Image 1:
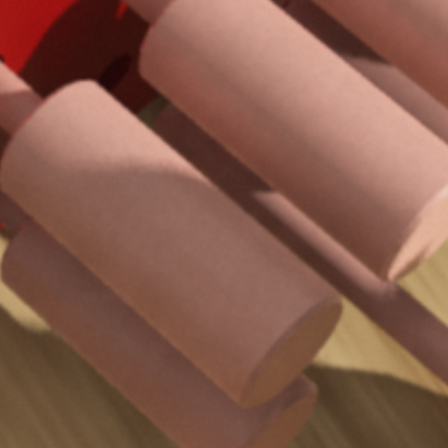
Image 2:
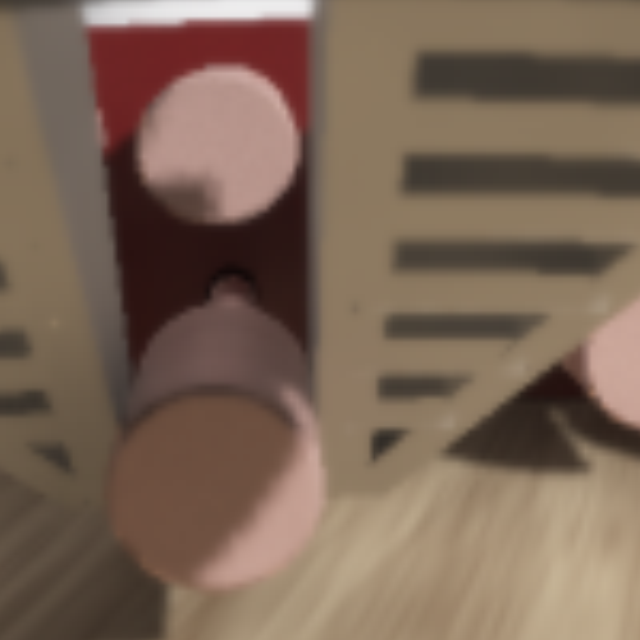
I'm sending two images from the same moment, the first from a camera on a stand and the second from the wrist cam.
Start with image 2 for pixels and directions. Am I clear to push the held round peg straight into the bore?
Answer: Yes. It's lined up and straight, so guide it straight in.
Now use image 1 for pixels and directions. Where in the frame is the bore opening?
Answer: (113, 74)
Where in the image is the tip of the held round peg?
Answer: (167, 116)
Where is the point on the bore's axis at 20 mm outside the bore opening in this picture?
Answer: (270, 209)
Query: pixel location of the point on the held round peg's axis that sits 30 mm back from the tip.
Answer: (413, 326)
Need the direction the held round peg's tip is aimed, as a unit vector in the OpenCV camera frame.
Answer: [-0.69, -0.64, 0.33]
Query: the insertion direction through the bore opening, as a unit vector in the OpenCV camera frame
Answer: [-0.69, -0.65, 0.33]
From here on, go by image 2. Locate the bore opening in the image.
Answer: (232, 291)
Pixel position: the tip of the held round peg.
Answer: (232, 297)
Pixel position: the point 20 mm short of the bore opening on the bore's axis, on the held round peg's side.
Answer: (228, 326)
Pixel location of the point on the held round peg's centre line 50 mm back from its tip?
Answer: (220, 418)
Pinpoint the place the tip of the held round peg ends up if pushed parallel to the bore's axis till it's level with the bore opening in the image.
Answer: (233, 286)
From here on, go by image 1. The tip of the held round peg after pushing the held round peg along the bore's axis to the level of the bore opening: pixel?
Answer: (114, 71)
